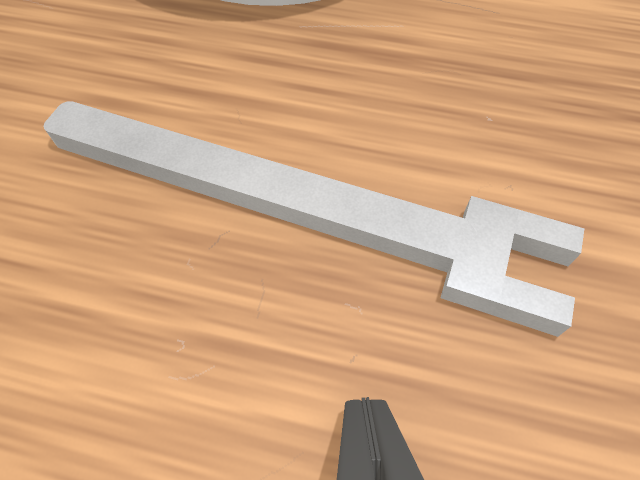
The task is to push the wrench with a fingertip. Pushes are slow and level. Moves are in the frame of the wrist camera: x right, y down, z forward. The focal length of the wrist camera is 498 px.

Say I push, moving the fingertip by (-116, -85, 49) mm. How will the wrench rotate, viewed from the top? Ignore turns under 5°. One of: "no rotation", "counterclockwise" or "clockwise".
no rotation
